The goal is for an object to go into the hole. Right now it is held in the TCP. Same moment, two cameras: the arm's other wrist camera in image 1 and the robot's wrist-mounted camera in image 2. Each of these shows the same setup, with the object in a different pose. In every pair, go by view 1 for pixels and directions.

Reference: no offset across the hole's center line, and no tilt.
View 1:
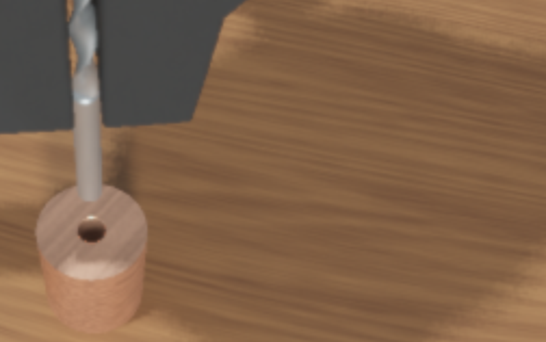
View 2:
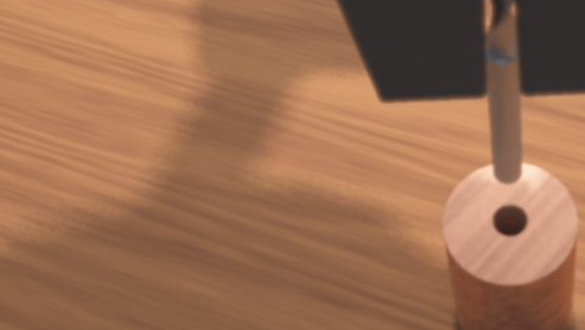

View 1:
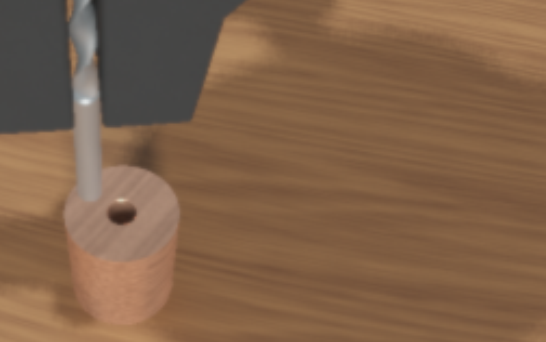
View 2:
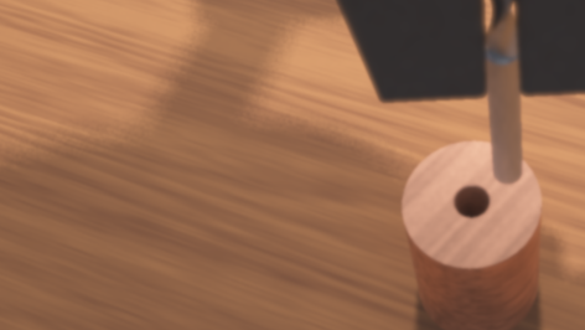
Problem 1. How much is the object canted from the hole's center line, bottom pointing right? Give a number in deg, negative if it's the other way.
-1
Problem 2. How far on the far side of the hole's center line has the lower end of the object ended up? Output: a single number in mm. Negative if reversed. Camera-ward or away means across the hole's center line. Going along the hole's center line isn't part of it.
0

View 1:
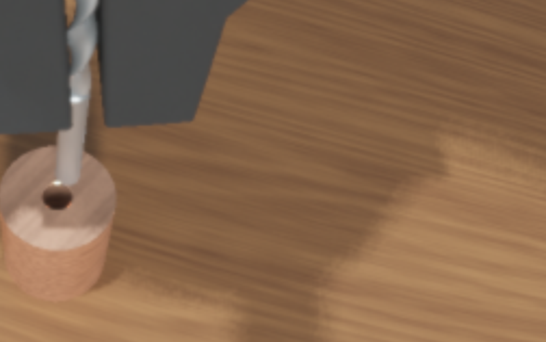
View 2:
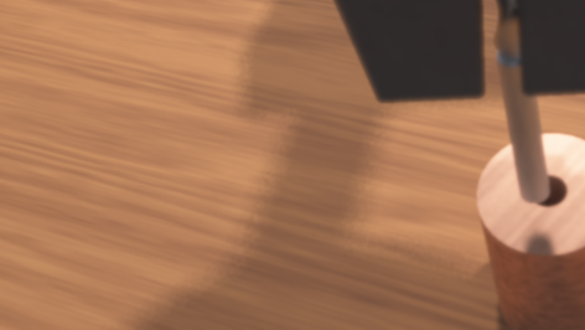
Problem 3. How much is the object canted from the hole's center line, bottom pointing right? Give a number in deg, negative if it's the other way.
-1
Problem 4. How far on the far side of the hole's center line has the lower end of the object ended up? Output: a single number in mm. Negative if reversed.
2

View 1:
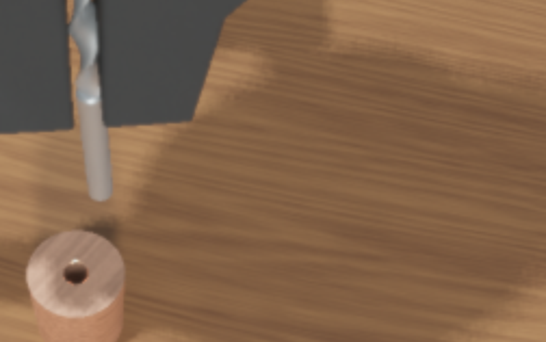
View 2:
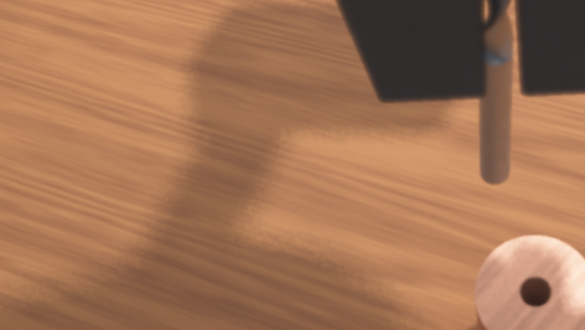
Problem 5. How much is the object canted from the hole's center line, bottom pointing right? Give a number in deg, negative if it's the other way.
2
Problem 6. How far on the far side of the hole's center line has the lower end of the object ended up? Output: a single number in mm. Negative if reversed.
-1
